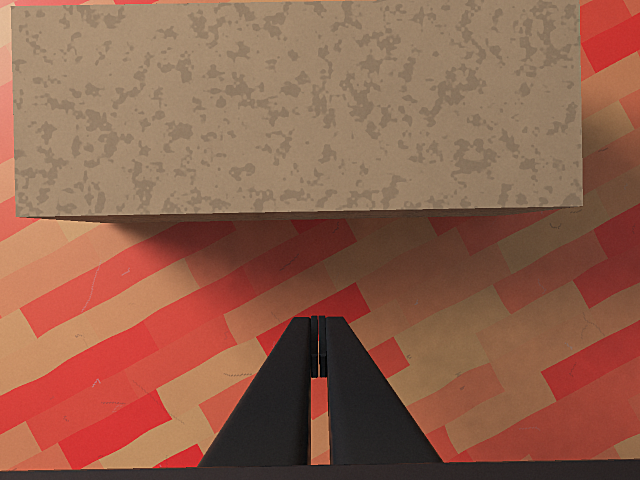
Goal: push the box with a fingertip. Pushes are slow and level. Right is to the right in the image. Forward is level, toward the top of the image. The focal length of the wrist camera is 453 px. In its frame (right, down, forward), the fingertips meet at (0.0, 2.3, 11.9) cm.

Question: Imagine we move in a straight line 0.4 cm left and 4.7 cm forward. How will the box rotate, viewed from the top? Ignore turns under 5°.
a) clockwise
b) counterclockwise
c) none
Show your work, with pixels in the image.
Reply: The push goes from (318, 325) to (301, 145).
In the image, it goes mostly up.
The center of mass is at (301, 130). Projected to the push's height, it's at (300, 119).
The push's line passes through the center of mass.
Pushing up, through the center of mass, slides it with almost no turn.
Answer: c
